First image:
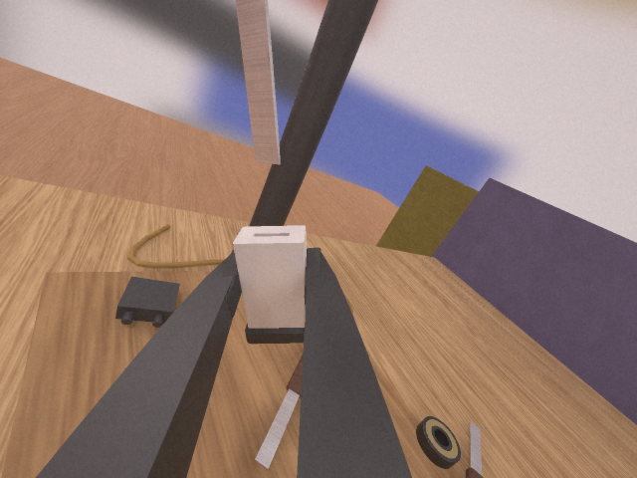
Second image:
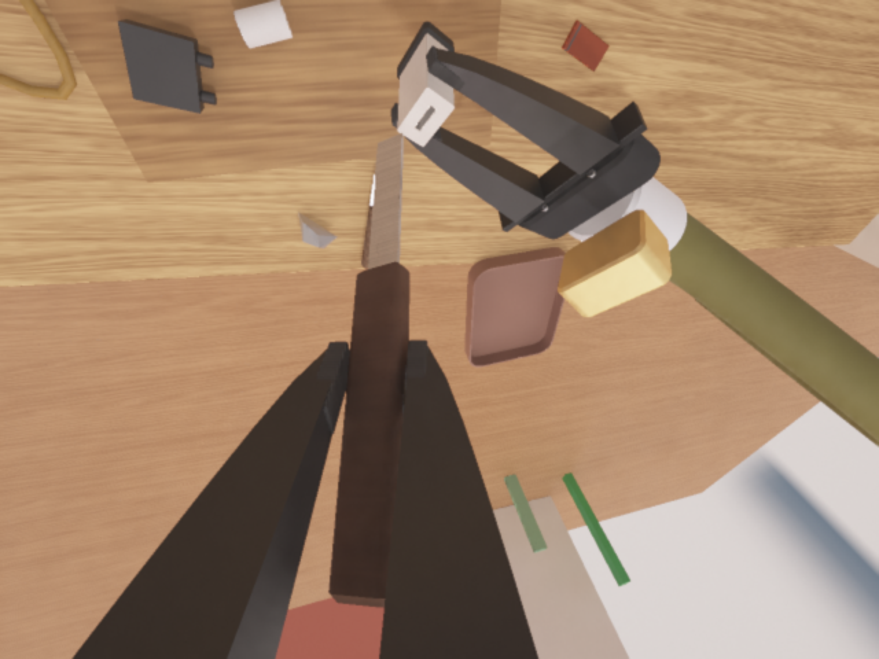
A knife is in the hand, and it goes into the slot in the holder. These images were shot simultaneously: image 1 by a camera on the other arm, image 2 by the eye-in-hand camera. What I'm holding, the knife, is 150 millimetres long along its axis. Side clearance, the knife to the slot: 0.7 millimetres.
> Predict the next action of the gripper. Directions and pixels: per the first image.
Roll the knife 30° counterclockwise, as seen from its tail end. Shift the knife 1.4 mm left and 15.5 mm towards the camera. Then slide it straight in.
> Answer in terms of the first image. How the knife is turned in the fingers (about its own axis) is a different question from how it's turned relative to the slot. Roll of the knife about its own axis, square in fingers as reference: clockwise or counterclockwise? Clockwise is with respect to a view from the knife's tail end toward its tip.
counterclockwise
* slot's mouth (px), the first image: x=271, y=234
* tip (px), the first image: x=267, y=163
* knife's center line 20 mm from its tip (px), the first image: x=261, y=103
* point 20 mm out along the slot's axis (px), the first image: x=265, y=178
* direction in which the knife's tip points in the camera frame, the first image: [0.02, 0.90, 0.44]
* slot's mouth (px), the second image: x=425, y=119
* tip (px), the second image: x=390, y=138
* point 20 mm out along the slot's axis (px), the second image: x=425, y=151
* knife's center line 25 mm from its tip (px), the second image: x=387, y=186
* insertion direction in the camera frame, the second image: [-0.02, -0.91, 0.41]
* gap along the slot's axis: 22.0 mm
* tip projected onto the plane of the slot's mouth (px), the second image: x=392, y=101
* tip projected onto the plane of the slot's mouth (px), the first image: x=273, y=218
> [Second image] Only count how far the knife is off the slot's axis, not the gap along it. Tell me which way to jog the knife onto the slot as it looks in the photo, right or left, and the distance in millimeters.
Right, 14.1 millimeters
